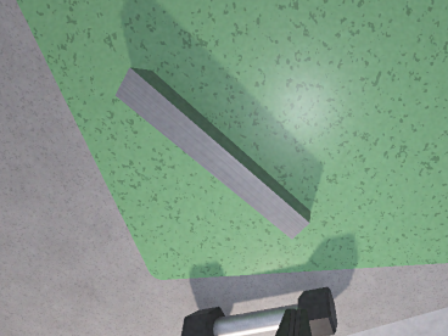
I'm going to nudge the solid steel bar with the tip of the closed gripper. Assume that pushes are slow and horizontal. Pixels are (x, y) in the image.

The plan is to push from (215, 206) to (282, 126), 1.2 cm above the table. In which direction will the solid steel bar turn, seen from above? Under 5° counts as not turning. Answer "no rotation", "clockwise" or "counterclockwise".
counterclockwise
